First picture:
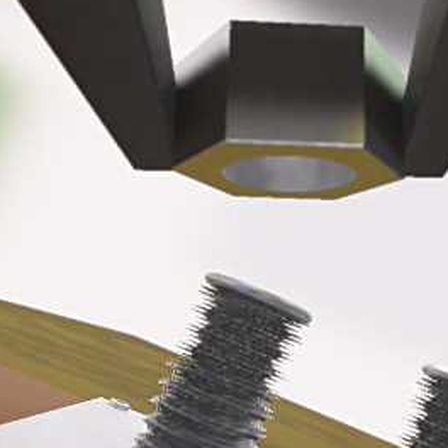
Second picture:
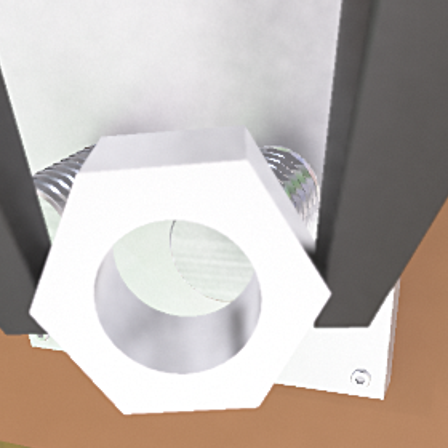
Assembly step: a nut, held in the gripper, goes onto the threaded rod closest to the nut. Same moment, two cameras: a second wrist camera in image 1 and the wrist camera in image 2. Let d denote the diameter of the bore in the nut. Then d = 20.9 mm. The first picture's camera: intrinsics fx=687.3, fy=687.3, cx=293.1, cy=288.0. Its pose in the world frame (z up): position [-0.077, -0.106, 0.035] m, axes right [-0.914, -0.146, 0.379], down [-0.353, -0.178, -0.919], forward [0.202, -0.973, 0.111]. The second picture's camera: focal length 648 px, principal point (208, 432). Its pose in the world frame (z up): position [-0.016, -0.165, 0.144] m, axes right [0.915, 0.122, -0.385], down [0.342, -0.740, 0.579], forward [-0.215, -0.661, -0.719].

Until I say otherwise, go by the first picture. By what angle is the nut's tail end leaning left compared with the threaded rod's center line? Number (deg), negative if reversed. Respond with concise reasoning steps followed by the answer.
Leading end at (288, 175)
10 mm back along its center line: (290, 113)
If it were straight, that would be at (312, 118)
The difference has a component of 22.7 px left
At about 6.32 px/mm, that's 22.7 / 6.32 = 3.6 mm
Its tail end leans asin(3.6 / 10) = 21° that way, so its leading end points right
Final answer: 21
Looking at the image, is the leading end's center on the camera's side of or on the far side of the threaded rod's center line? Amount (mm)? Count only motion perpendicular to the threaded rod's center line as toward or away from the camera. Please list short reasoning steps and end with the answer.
The first picture: leading end at (288, 175), threaded rod at (260, 293)
The second picture: leading end at (185, 250), threaded rod at (218, 252)
Let g be the gap along the axis, d the offset away from the first picture's camera, and s the offset to the right in the first picture
s ≈ -3.2 mm
In the first picture it looks 18.9 mm out along the axis: 1.0 g - 0.09 d = 18.9
In the second picture it looks -3.5 mm across the axis (right is positive): 0.74 d - 0.67 s = -3.5
Solving: g = 18.2 mm, d = -7.6 mm
Final answer: camera's side, 7.6 mm
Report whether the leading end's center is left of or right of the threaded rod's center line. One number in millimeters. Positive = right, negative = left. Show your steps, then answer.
Leading end at (288, 175), threaded rod at (260, 293)
Gap along the axis ≈ 18.3 mm
Pushed straight on, it lands at (243, 282)
Its miss has a component of 19.9 px left
Scale that way ≈ 6.27 px/mm
Offset = 19.9 / 6.27 = 3.2 mm
Final answer: -3.2
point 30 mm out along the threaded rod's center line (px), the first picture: (328, 131)
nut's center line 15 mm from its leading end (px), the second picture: (178, 296)
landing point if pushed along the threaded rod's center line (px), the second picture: (231, 208)
